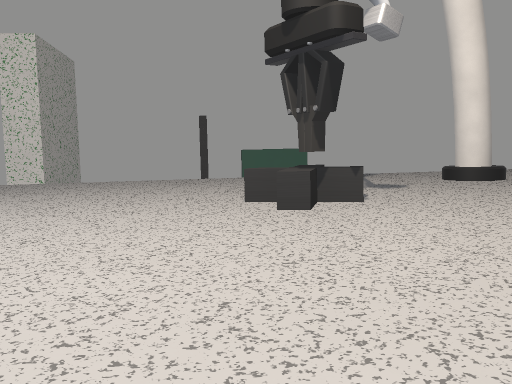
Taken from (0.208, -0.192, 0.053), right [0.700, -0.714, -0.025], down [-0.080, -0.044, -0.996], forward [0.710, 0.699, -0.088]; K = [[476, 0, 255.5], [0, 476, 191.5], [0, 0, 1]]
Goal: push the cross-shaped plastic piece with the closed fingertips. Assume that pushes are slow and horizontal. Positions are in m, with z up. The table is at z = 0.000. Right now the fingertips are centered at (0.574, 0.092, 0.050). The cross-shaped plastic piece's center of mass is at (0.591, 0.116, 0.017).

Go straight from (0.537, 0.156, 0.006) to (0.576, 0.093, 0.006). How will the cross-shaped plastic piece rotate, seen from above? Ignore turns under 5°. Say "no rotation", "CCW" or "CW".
CCW
